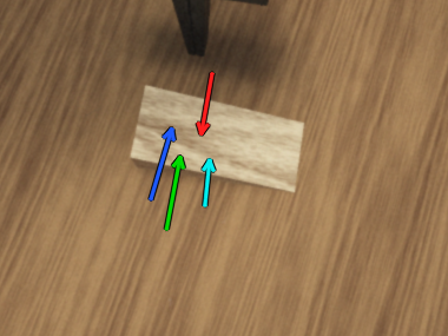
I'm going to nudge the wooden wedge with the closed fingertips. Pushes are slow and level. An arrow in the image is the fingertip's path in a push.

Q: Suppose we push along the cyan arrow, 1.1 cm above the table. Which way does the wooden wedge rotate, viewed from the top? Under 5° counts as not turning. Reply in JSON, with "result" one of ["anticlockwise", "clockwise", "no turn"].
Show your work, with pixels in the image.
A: The push goes from (204, 205) to (209, 160).
In the image, it goes mostly up.
The center of mass is at (199, 138).
The push's line passes right of the center of mass.
Pushing up, right of the center of mass, turns it counterclockwise.
Answer: {"result": "anticlockwise"}
